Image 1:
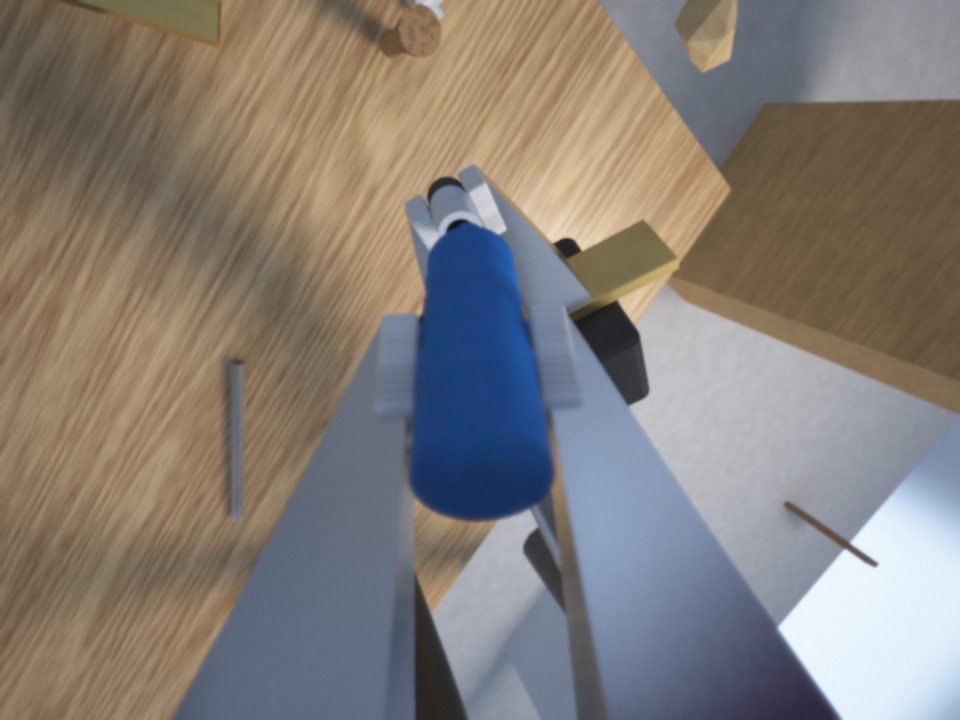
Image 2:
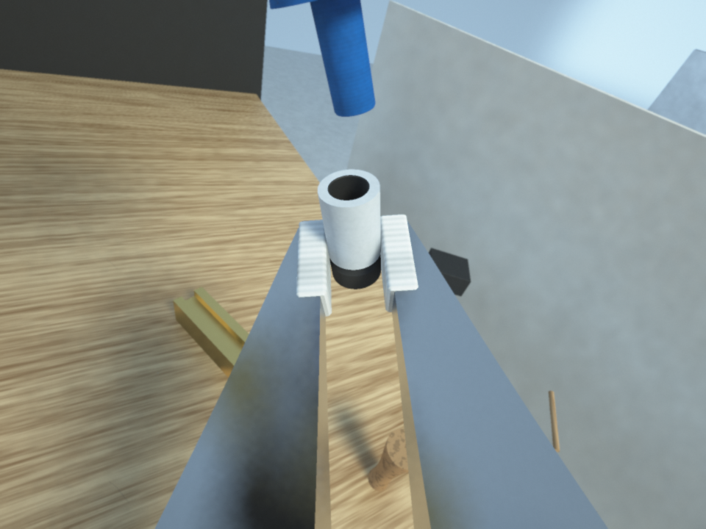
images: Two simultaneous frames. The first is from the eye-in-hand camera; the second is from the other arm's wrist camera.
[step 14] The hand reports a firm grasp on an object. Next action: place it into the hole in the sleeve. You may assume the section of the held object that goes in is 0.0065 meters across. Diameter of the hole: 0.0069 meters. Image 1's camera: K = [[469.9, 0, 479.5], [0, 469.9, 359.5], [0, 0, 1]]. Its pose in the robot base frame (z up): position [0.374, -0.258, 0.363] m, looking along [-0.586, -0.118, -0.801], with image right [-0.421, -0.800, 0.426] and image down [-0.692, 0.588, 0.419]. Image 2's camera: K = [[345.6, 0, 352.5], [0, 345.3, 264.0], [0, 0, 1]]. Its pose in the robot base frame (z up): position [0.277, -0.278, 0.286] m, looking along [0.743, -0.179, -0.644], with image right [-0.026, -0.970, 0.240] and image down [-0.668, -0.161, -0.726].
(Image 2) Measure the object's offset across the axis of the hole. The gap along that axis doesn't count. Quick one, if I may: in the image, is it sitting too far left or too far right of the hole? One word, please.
right
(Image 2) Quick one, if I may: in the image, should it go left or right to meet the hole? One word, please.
left
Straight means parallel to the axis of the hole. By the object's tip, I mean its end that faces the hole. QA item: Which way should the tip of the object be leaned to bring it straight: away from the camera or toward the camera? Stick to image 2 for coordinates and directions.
The tip should be leaned 7° away from the camera.
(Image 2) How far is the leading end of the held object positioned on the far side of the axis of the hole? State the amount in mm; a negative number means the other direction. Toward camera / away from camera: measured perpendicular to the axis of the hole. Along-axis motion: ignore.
4
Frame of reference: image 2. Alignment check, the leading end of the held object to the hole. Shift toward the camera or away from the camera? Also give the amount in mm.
toward, 4 mm
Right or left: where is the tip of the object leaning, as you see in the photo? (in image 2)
right
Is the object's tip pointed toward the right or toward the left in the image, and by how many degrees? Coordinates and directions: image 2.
Toward the right, 7°
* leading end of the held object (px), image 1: (469, 236)
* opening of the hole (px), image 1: (460, 232)
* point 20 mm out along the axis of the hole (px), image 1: (476, 276)
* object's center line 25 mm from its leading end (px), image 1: (472, 294)
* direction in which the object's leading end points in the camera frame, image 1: [-0.04, -0.62, 0.78]
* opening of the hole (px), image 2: (348, 187)
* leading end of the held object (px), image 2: (355, 109)
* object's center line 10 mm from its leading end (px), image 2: (341, 34)
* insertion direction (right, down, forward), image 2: [0.07, 0.66, 0.75]
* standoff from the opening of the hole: 11 mm
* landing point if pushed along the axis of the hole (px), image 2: (359, 171)
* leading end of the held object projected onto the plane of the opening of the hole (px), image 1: (460, 213)
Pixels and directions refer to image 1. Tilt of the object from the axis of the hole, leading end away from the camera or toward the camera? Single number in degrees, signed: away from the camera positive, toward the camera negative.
7
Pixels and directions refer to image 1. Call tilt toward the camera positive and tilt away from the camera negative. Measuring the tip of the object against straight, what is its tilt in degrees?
-7°
